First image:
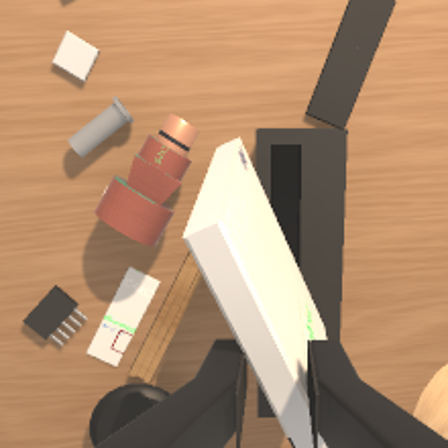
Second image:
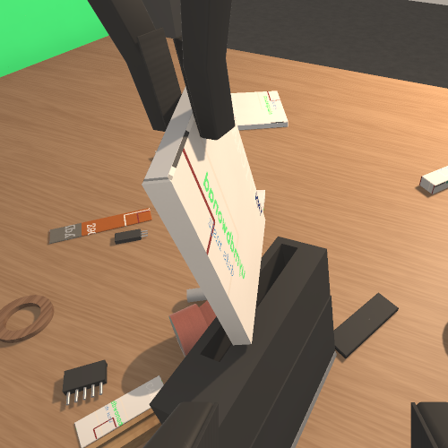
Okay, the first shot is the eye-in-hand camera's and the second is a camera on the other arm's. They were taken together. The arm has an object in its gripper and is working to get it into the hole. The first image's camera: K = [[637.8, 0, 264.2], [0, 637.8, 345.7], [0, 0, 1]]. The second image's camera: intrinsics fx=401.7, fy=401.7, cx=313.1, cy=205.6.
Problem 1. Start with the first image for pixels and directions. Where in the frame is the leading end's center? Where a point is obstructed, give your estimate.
(274, 242)

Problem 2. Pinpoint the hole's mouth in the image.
(285, 254)

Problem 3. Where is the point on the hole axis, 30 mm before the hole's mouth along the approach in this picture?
(286, 270)

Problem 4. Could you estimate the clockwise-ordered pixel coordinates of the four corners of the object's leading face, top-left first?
(220, 147), (237, 139), (321, 325), (305, 331)

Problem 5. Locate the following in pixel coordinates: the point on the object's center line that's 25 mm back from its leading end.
(274, 264)

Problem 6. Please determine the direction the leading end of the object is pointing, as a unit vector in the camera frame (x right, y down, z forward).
[0.00, -0.45, 0.89]

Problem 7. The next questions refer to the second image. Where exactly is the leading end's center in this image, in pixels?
(251, 275)

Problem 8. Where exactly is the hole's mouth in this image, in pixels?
(255, 294)

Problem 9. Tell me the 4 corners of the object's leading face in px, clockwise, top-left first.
(253, 222), (264, 221), (250, 344), (235, 345)

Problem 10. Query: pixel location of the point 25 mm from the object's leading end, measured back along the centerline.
(240, 247)

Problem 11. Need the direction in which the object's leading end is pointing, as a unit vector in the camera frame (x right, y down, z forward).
[0.12, 0.70, 0.70]

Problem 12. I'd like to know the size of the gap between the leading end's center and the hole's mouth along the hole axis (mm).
6.9

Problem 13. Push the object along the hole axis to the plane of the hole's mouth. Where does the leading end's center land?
(253, 284)

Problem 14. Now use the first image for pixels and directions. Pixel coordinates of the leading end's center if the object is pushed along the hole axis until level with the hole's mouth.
(274, 239)

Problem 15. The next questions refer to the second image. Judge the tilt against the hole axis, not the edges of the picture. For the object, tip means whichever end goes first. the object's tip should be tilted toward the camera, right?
yes

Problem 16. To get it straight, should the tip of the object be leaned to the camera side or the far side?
Lean it 7° to the camera side.

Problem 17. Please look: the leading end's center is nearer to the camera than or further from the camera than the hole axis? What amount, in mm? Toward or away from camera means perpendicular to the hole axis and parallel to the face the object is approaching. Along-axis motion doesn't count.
7.4 mm further

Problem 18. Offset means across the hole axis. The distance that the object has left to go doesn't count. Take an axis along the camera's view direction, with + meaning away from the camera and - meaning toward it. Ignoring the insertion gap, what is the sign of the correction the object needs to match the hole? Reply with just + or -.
-

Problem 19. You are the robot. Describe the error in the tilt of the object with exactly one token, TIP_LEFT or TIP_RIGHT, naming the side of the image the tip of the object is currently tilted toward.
TIP_RIGHT

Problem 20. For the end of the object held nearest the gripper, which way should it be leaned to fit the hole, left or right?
right

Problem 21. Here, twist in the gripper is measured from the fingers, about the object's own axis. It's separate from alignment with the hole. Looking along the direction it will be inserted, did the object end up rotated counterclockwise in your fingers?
Yes

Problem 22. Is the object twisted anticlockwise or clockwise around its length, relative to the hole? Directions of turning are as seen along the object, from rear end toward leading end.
anticlockwise

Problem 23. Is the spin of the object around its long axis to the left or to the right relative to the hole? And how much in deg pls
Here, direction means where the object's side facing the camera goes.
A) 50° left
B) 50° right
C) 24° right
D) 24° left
C
